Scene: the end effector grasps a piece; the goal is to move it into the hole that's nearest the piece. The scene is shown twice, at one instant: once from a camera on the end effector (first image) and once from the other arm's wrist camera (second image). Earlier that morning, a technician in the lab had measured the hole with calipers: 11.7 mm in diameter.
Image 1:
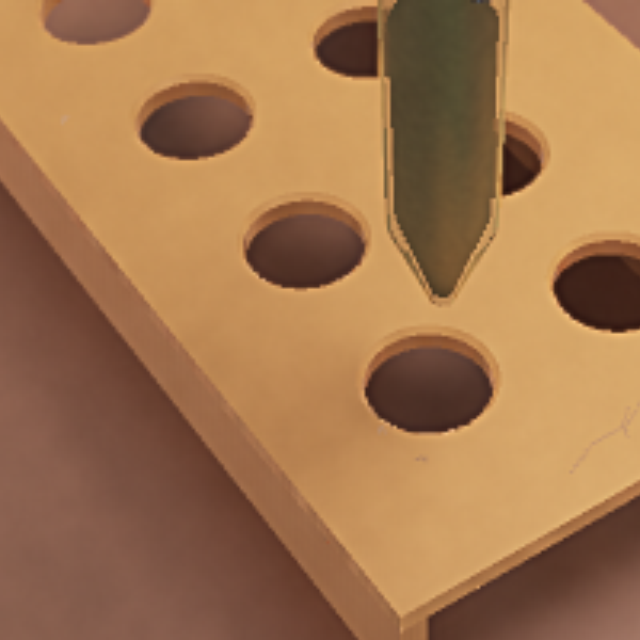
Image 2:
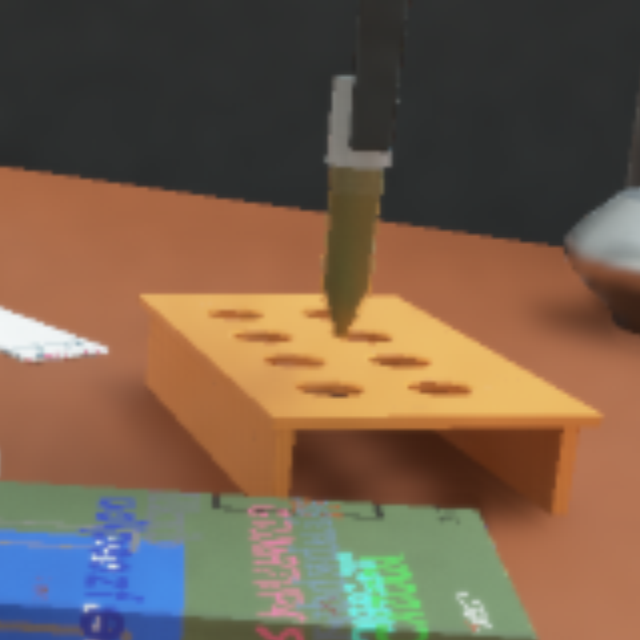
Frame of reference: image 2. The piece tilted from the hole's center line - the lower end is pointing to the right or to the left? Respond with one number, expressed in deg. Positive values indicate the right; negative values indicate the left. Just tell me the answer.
0
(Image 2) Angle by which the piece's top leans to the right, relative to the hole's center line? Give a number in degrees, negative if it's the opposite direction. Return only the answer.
0
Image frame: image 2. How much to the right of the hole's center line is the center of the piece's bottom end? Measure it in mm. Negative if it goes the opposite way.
1
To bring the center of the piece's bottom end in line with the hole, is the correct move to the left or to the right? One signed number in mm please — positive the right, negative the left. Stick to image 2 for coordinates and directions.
-1
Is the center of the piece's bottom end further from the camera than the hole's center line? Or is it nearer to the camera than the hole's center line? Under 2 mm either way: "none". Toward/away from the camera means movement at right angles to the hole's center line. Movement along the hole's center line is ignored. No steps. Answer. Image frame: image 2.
none
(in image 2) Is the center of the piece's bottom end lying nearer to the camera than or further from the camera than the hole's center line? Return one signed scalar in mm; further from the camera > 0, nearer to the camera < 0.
0
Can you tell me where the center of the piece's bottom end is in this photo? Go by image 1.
(442, 296)
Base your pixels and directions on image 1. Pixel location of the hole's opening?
(428, 378)
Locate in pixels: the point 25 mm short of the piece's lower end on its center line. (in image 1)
(443, 17)
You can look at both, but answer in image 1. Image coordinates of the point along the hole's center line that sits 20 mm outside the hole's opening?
(427, 195)
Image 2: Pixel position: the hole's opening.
(328, 387)
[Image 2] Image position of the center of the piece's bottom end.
(340, 336)
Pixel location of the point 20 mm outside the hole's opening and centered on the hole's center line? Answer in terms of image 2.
(339, 277)
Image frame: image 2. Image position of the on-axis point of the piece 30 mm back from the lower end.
(357, 166)
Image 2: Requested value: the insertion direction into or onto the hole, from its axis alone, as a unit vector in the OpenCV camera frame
[-0.04, 0.94, 0.34]
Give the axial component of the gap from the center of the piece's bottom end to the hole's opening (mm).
9 mm
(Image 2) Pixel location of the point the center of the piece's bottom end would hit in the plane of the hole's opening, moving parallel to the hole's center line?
(335, 388)
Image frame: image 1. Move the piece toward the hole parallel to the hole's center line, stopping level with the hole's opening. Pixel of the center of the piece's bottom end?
(441, 376)
